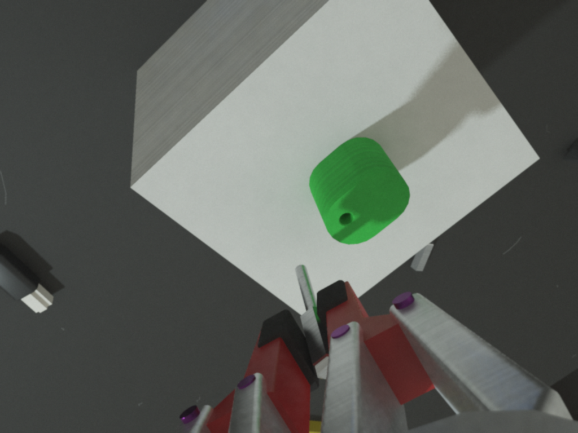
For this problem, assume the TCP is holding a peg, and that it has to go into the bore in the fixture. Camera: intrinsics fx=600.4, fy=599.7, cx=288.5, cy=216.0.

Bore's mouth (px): (346, 219)
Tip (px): (300, 269)
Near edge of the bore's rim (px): (344, 213)
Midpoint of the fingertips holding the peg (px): (317, 327)
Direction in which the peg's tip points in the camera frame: [-0.14, -0.45, 0.88]
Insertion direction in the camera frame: [-0.19, -0.54, 0.82]
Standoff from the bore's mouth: 2.9 mm
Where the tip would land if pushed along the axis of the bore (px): (299, 264)

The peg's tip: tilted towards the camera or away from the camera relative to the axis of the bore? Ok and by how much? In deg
7 degrees away

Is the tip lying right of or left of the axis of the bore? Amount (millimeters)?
20.7 mm left

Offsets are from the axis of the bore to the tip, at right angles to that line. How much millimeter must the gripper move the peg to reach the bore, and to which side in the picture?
20.7 mm to the right

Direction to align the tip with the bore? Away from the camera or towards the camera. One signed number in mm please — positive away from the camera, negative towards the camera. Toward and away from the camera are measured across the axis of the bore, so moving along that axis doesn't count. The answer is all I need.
-10.7

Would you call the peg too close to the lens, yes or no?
No
